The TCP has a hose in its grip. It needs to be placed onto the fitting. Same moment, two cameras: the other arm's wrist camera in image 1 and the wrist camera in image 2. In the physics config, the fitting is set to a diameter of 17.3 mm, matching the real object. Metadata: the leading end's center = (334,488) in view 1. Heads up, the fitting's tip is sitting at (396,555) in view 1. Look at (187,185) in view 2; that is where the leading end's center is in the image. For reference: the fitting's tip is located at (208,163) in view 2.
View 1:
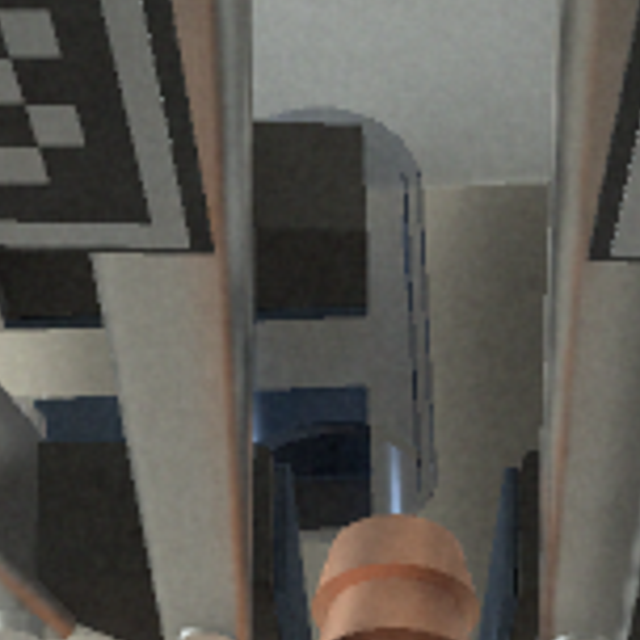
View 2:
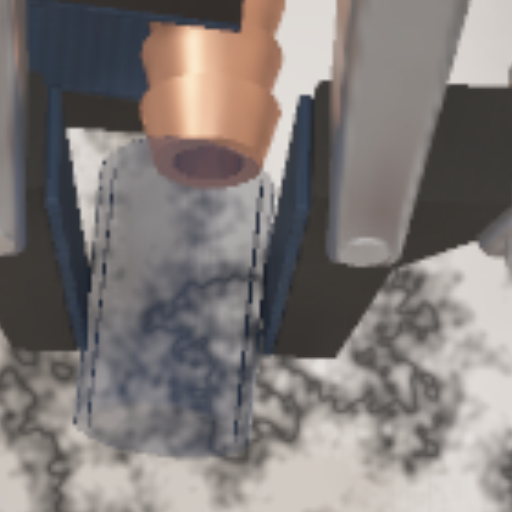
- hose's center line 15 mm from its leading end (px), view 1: (326,338)
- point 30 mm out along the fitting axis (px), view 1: (400,276)
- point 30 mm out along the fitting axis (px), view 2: (198,413)
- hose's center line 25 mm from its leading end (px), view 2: (165,397)
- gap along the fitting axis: 5 mm
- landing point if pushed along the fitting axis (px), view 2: (189,137)
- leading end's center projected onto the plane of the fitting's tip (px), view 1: (333,540)
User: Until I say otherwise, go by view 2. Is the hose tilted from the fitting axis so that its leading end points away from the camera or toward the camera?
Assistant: away
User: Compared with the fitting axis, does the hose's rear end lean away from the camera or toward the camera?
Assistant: toward
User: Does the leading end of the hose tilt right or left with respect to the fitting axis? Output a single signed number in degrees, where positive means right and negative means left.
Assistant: 4
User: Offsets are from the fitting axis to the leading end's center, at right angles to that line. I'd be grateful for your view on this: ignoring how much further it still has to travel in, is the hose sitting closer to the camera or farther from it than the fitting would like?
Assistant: closer
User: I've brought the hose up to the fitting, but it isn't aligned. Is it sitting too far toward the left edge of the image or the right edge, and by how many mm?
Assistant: The left edge, 2 mm
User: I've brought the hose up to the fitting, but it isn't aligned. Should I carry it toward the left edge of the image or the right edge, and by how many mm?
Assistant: The right edge, 2 mm
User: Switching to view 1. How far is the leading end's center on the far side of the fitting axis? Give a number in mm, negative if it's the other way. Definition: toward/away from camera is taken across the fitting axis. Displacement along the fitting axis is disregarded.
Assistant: -2
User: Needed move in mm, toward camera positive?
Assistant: -2 mm
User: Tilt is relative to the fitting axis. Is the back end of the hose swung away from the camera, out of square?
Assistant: No
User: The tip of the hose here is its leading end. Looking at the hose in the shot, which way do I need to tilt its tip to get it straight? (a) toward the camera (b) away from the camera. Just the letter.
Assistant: a
